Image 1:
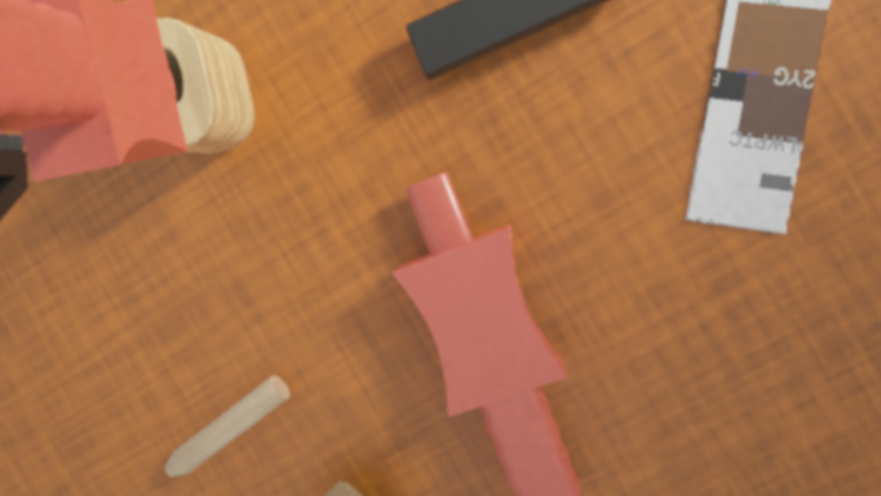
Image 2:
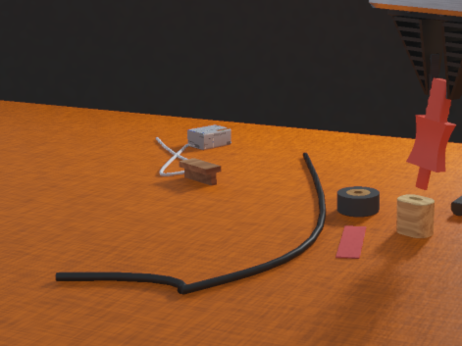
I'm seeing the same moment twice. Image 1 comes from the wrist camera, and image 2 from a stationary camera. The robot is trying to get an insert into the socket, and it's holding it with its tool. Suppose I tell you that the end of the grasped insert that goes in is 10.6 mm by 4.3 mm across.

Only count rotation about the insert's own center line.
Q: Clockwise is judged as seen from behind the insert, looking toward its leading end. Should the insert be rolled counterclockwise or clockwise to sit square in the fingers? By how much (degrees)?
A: clockwise, 9°
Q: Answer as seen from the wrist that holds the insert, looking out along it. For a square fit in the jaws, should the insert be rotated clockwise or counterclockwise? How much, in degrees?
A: clockwise, 9°
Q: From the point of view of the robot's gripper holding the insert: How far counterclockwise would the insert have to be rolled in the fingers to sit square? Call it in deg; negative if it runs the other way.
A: -9
